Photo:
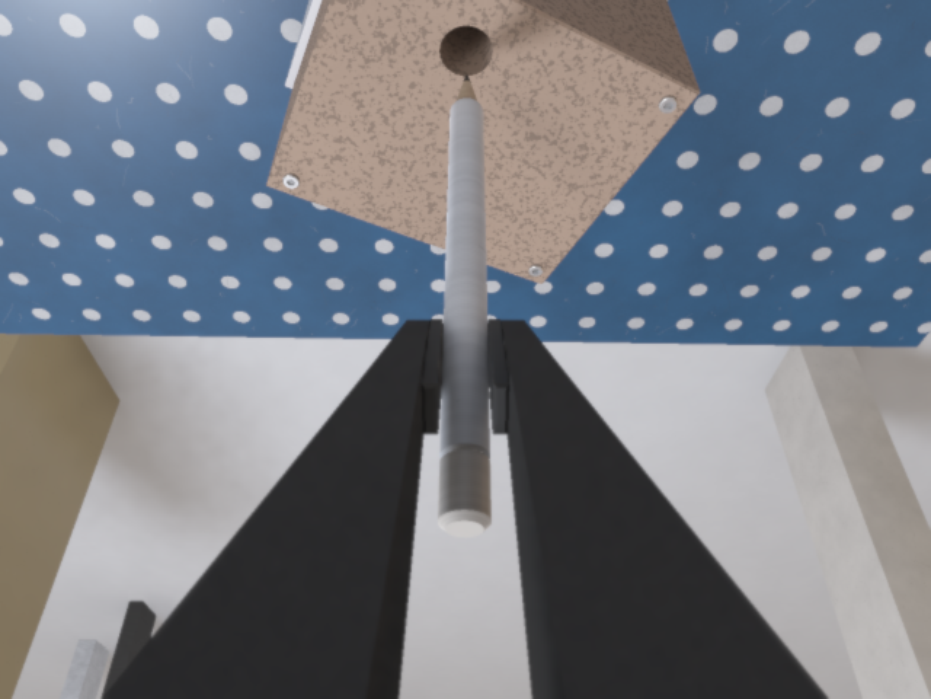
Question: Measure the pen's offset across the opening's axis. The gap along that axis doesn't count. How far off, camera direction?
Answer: 2.0 mm too far from the camera.

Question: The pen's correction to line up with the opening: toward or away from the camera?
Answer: Toward
